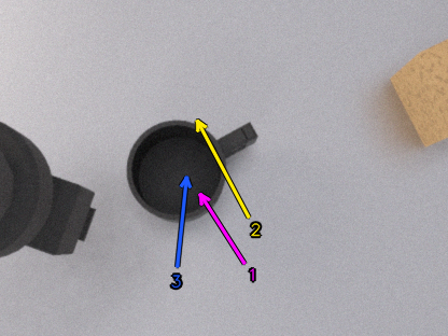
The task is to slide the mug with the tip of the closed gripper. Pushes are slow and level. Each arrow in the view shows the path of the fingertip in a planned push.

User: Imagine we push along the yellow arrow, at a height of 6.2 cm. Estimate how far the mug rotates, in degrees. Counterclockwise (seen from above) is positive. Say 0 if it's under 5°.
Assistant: 47
